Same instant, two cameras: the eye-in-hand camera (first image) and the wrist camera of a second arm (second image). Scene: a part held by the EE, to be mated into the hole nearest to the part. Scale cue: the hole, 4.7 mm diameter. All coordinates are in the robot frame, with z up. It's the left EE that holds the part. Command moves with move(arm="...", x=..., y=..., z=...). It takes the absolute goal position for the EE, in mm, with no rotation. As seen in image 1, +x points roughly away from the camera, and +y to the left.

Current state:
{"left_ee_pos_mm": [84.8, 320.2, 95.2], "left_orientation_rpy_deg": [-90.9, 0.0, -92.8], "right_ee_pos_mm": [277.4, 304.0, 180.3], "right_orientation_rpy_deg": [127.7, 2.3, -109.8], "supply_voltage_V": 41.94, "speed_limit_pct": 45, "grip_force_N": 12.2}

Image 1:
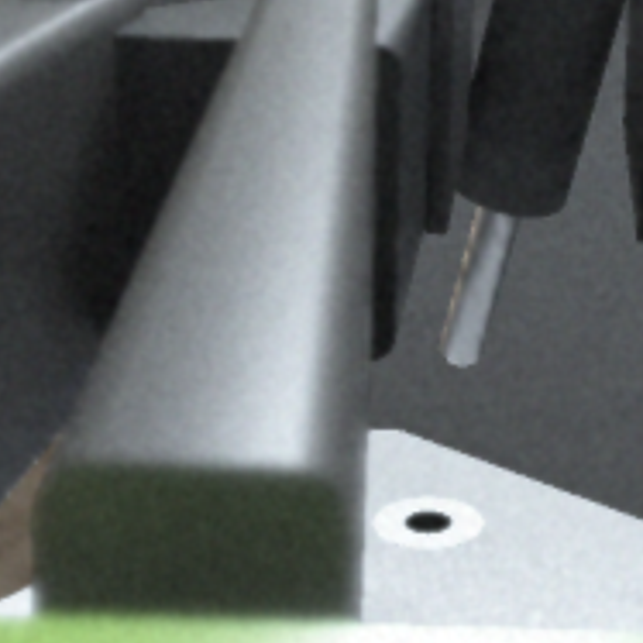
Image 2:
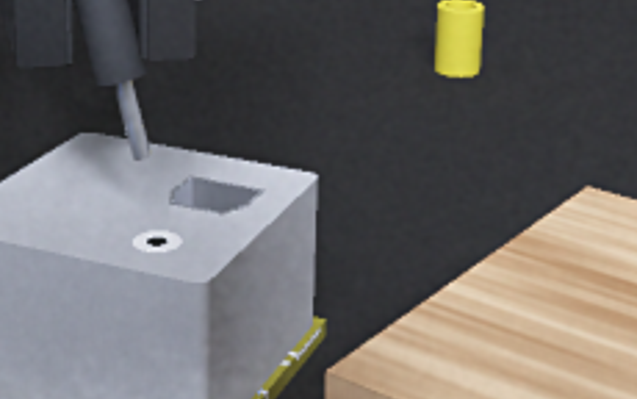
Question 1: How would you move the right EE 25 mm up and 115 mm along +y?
move(arm="right", x=277.4, y=419.0, z=205.3)
